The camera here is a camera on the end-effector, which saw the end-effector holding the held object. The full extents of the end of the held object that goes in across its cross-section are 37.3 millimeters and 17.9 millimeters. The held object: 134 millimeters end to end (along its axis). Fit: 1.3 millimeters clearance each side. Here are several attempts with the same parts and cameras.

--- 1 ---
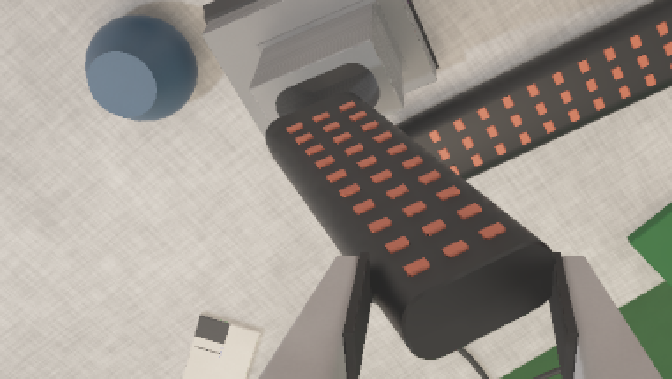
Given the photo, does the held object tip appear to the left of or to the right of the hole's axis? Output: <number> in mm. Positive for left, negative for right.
2

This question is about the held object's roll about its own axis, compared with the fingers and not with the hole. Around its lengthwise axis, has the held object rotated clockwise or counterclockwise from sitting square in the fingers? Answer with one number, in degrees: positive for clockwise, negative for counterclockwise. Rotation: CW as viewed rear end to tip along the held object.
-16
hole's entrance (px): (327, 99)
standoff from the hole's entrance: 21 mm

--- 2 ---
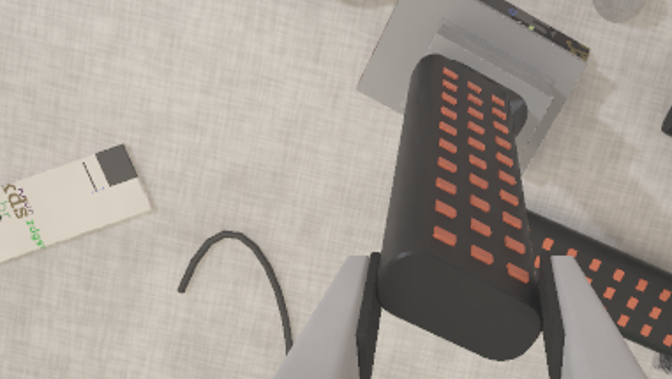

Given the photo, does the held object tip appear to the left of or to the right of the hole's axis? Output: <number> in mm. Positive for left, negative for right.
6

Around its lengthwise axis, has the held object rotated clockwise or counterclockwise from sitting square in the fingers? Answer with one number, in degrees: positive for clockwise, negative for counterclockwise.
30
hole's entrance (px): (476, 102)

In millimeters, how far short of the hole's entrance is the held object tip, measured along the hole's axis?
Unclear from nearly end-on: roughly 0 to 20 mm. A side view would settle it.

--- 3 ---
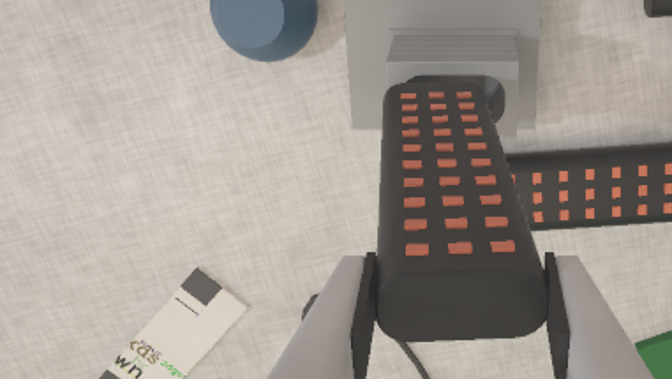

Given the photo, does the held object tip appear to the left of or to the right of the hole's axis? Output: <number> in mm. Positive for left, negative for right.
7

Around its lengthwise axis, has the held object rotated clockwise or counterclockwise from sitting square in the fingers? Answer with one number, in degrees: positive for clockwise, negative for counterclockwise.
0
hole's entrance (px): (452, 101)
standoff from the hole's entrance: 12 mm

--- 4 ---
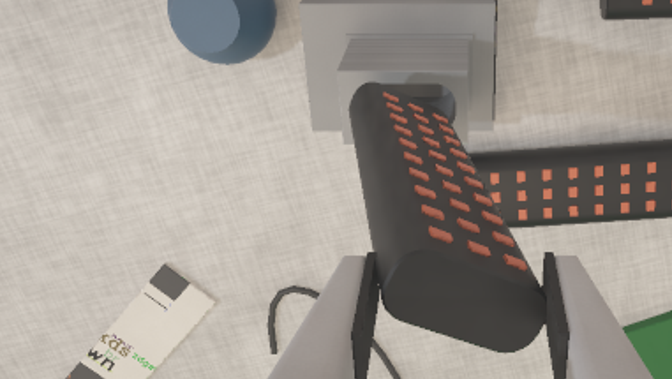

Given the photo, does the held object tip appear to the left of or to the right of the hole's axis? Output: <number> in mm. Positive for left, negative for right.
1

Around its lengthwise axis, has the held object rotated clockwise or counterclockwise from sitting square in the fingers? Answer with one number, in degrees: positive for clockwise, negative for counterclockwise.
26
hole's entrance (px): (404, 108)
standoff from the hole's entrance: 17 mm

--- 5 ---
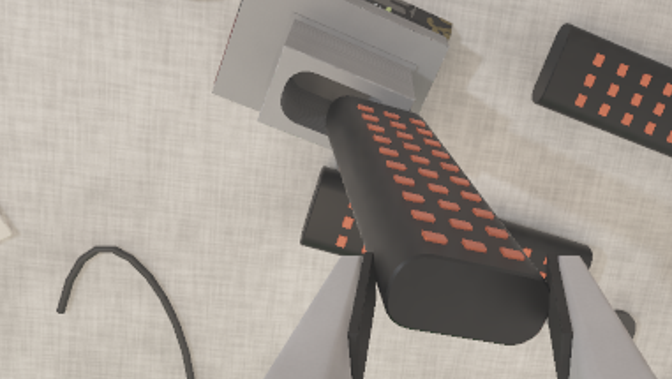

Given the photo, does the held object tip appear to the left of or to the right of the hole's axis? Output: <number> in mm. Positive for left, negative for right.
-15

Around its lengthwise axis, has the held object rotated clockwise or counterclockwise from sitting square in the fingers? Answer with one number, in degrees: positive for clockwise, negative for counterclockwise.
19
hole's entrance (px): (336, 110)
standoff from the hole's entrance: 3 mm

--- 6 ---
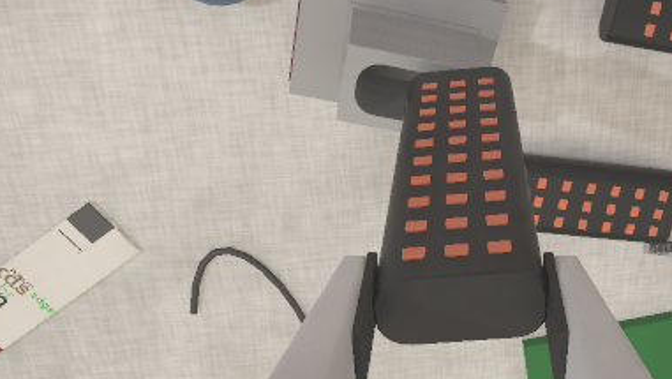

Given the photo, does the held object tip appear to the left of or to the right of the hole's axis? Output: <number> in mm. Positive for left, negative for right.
-19

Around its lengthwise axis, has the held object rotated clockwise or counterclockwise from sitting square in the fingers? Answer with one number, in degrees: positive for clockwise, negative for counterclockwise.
-5
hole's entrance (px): (408, 96)
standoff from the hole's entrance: 8 mm

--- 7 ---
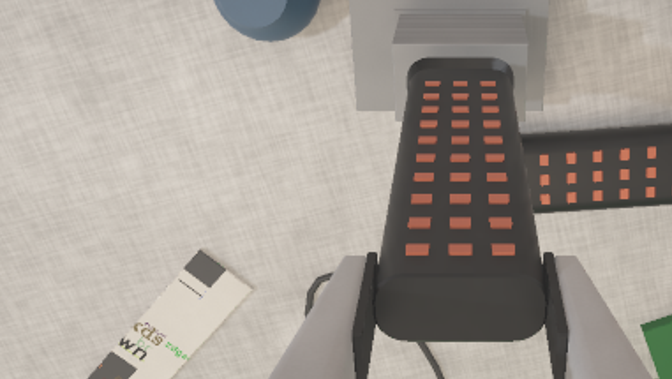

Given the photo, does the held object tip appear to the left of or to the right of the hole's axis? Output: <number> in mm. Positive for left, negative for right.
0

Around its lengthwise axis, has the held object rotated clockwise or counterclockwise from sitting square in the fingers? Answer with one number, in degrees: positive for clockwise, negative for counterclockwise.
0
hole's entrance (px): (460, 84)
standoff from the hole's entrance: 9 mm

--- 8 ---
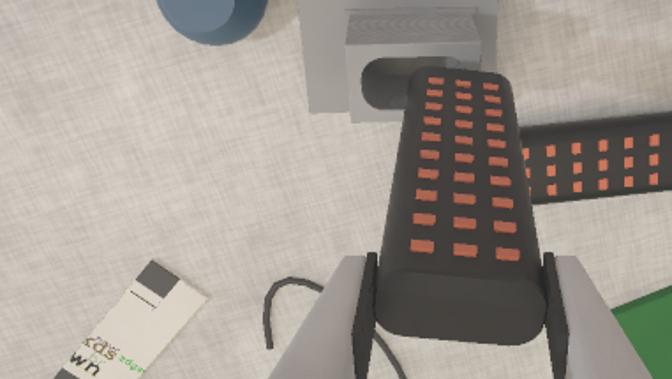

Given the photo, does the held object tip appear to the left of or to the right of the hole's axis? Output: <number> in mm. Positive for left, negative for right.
-16

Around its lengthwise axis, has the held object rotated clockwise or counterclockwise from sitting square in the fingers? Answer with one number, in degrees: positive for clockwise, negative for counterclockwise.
6
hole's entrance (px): (414, 83)
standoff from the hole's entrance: 12 mm
